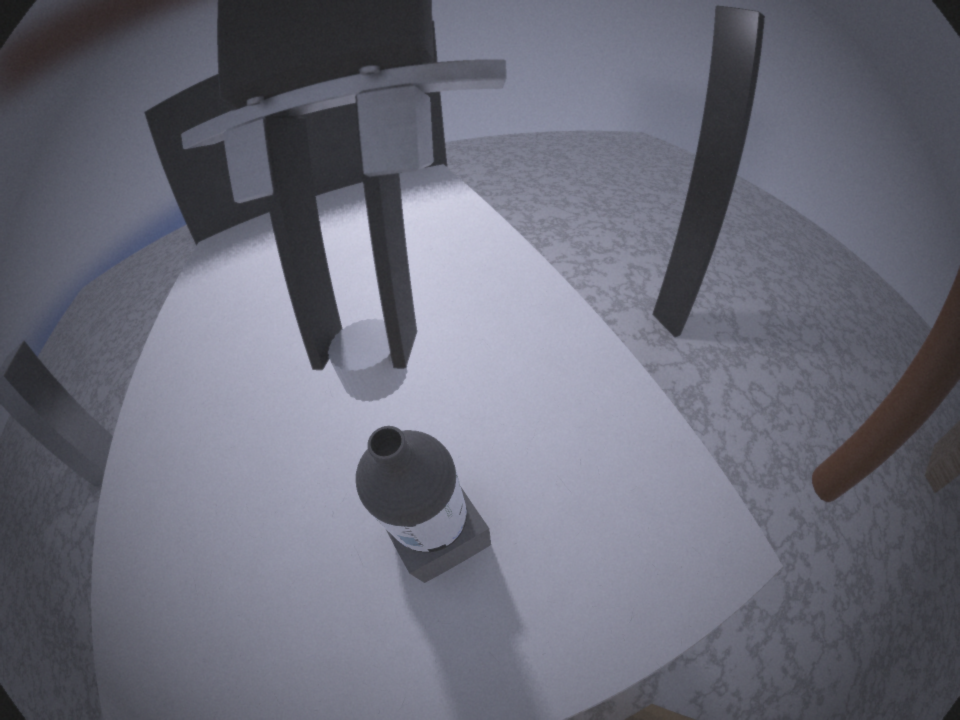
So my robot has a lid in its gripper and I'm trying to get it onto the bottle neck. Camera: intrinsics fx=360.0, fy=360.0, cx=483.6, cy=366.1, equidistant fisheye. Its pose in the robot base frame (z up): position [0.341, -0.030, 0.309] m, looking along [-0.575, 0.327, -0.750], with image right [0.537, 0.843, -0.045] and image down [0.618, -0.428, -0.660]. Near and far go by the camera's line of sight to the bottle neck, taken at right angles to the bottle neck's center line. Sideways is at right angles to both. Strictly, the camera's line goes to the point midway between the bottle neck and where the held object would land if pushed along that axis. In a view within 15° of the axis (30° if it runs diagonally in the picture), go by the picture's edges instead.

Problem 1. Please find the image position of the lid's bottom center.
[374, 374]
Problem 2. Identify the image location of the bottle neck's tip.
[385, 441]
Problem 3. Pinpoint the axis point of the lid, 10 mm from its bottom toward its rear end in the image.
[367, 356]
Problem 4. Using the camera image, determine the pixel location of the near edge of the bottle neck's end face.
[393, 457]
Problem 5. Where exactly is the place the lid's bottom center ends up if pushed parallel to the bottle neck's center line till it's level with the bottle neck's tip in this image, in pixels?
[399, 431]
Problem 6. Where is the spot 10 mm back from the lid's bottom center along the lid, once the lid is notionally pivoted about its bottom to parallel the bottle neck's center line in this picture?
[367, 356]
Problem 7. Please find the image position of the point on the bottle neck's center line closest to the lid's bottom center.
[357, 386]
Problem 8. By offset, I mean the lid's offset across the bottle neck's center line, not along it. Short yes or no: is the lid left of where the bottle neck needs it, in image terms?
No
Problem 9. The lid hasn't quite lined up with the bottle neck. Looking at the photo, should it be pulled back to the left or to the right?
It should be pulled back to the left.
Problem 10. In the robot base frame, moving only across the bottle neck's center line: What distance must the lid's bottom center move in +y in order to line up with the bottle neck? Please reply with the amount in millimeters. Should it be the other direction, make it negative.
-8
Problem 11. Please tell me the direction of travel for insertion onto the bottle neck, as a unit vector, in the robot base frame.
[0.00, 0.00, -1.00]
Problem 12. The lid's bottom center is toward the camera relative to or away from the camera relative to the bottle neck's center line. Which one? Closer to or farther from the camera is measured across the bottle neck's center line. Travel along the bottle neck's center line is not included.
away
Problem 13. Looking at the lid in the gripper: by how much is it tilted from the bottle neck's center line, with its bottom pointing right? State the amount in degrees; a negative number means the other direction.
0
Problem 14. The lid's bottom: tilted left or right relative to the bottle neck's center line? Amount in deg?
0°
